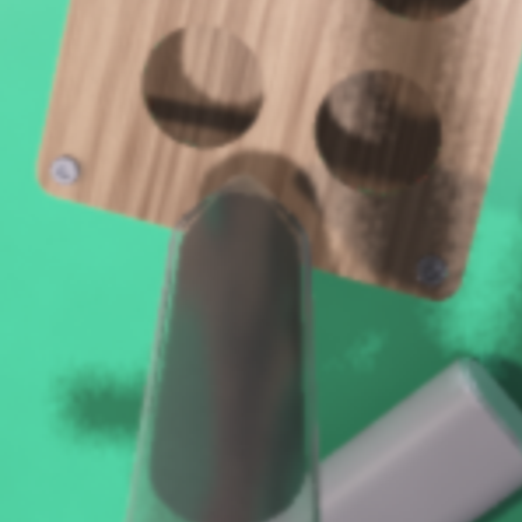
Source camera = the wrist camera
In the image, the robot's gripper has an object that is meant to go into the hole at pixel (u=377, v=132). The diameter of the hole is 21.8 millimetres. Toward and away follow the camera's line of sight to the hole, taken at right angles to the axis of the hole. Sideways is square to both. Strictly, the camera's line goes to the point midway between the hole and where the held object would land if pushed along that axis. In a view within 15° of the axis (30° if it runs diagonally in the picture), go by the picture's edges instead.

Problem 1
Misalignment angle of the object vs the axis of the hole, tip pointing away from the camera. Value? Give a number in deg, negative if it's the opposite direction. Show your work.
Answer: Tip at (243, 188)
50 mm back along its center line: (231, 400)
If it were straight, that would be at (166, 310)
The difference has a component of 59.2 px away from the camera
At about 7.65 px/mm, that's 59.2 / 7.65 = 7.7 mm
Its rear end leans asin(7.7 / 50) = 9° that way, so its tip points toward the camera
Answer: -9
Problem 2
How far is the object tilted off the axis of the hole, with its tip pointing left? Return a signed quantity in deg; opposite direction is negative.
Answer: 13
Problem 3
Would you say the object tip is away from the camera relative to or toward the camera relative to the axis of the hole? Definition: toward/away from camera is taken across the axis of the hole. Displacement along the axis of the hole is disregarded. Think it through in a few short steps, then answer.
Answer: Tip at (243, 188), hole at (377, 132)
Gap along the axis ≈ 11.3 mm
Pushed straight in, it lands at (255, 168)
Its miss has a component of 85.1 px away from the camera
Scale that way ≈ 5.65 px/mm
Offset = 85.1 / 5.65 = 15.1 mm
Answer: away
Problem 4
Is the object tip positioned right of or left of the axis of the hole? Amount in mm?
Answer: left, 16.2 mm
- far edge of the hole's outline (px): (350, 188)
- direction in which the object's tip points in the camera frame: [-0.01, -0.34, 0.94]
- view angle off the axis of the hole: 15 degrees
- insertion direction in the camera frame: [0.14, -0.11, 0.98]
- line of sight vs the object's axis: 31 degrees
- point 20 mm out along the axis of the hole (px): (367, 165)
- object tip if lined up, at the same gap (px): (372, 150)
